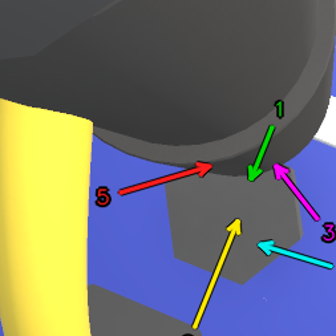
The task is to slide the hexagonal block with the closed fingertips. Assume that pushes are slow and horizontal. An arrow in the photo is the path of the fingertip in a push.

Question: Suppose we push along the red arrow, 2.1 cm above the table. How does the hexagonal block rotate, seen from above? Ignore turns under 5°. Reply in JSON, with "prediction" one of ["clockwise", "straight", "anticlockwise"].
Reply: {"prediction": "clockwise"}
